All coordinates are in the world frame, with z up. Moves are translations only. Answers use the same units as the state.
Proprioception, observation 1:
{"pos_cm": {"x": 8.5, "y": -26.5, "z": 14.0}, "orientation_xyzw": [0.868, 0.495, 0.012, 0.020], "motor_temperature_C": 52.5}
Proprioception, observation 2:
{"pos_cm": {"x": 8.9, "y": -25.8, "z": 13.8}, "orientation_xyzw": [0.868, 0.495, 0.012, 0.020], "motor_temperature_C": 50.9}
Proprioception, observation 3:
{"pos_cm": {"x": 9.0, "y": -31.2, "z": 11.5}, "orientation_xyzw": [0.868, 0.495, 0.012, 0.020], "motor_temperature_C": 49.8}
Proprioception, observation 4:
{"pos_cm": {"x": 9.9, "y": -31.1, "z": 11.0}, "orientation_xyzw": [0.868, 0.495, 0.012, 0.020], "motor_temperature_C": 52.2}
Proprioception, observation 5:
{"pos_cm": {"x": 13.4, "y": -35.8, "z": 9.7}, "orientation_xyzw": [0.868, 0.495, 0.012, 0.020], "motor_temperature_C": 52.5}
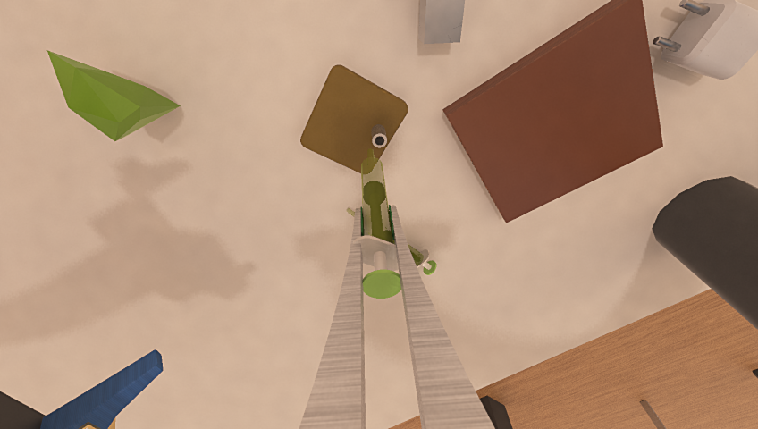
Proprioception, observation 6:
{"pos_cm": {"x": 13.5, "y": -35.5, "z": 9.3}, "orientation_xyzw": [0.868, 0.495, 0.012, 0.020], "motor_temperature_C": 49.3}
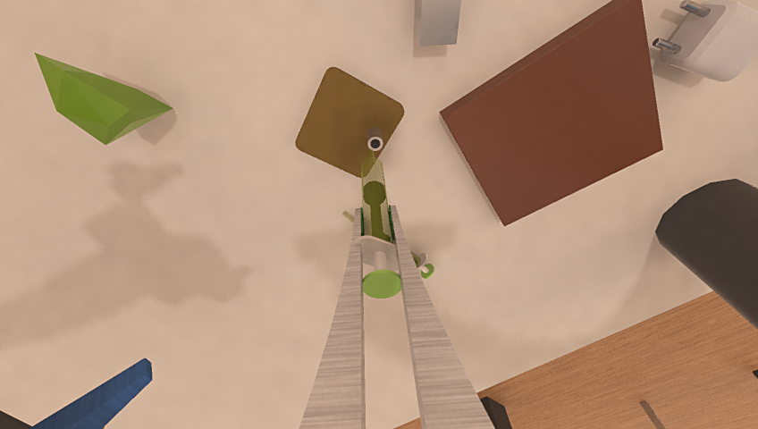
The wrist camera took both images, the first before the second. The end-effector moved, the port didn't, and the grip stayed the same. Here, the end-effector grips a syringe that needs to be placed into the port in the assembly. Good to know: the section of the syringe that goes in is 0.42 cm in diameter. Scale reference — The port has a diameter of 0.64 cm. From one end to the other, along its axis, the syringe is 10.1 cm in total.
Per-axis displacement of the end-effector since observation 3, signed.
{"x": 4.5, "y": -4.3, "z": -2.2}
